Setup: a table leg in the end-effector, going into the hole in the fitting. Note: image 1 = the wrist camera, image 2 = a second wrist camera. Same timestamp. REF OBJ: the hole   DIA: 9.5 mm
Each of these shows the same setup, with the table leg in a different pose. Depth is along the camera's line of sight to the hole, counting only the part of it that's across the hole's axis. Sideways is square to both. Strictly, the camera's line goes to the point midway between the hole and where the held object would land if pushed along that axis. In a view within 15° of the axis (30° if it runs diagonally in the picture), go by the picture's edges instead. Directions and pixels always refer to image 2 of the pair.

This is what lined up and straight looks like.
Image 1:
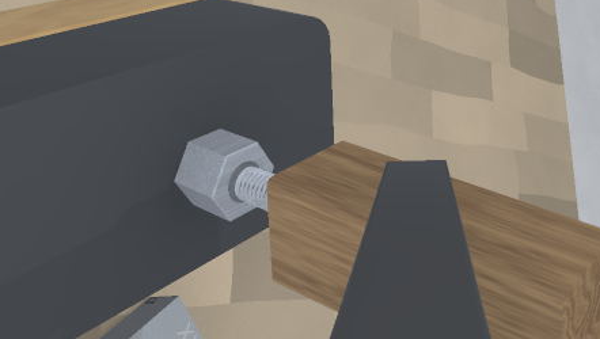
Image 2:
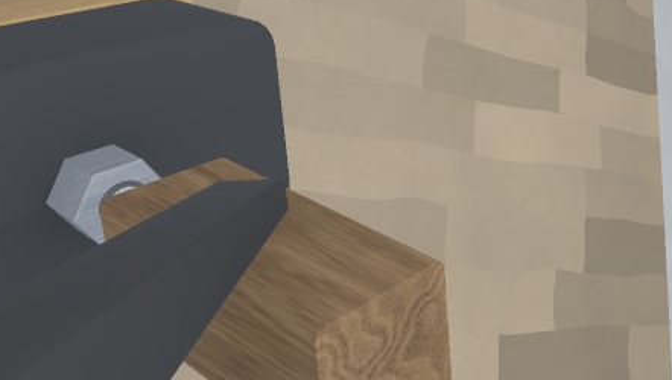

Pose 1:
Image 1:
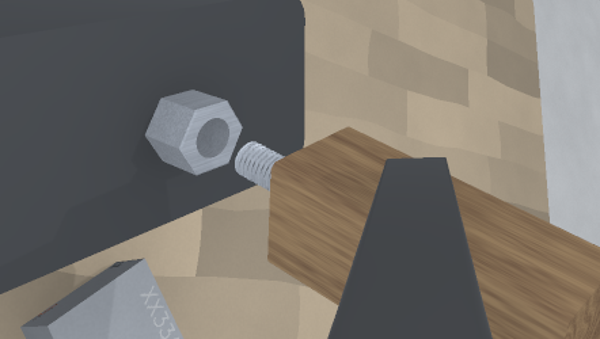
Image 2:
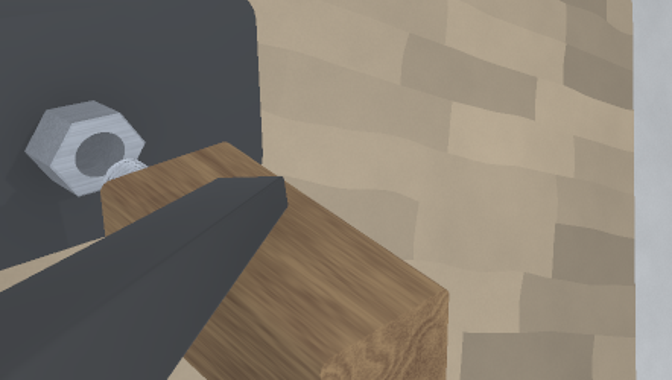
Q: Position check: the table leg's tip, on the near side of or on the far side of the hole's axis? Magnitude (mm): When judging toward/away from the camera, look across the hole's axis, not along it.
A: 0.3 mm to the near side
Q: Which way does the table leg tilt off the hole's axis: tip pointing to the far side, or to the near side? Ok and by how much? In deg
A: 5.1 deg to the near side
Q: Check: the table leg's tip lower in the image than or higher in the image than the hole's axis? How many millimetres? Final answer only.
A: 1.5 mm lower
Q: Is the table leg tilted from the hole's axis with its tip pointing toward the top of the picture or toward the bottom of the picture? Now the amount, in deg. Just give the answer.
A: 5.0 deg up
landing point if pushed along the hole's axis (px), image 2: [94, 160]
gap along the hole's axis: 13.4 mm

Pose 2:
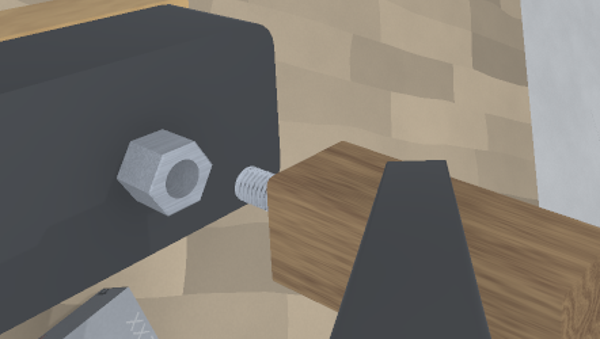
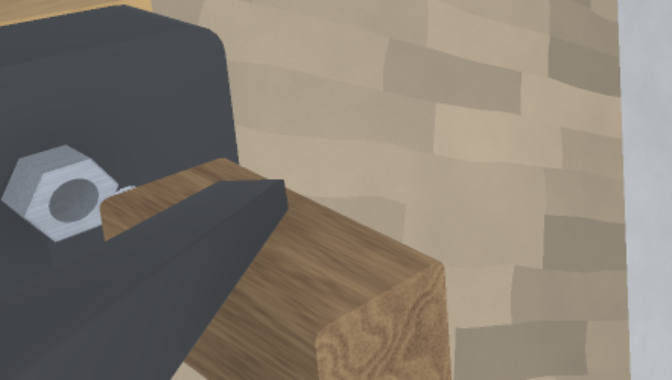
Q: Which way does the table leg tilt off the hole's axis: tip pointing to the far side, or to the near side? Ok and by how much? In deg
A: 0.0 deg
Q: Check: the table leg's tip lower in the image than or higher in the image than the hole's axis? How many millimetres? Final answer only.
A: 4.3 mm higher
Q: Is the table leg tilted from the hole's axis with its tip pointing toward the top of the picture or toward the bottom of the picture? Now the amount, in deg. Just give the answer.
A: 0.0 deg
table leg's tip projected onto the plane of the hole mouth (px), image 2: [80, 177]
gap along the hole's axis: 21.5 mm

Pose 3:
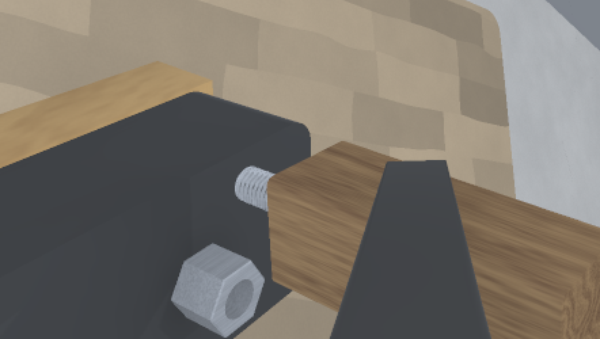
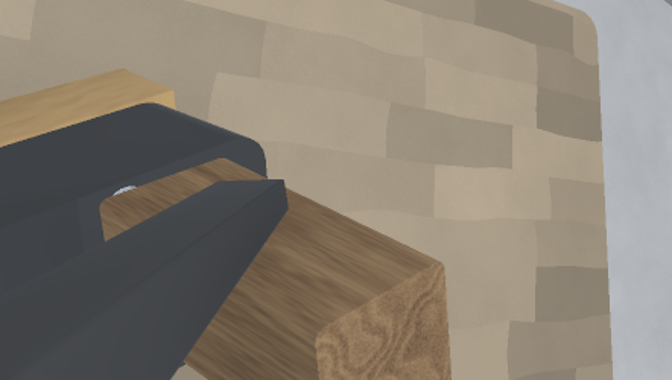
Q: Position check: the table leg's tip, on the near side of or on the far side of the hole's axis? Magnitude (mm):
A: 25.7 mm to the near side
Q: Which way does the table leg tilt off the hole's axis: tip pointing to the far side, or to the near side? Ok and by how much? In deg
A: 5.4 deg to the far side
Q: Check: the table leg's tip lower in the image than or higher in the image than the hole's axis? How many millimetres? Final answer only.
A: 19.4 mm higher
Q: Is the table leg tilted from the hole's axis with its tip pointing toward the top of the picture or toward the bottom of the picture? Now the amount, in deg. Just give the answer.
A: 2.5 deg up
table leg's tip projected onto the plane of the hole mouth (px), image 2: [115, 199]
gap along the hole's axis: 4.2 mm
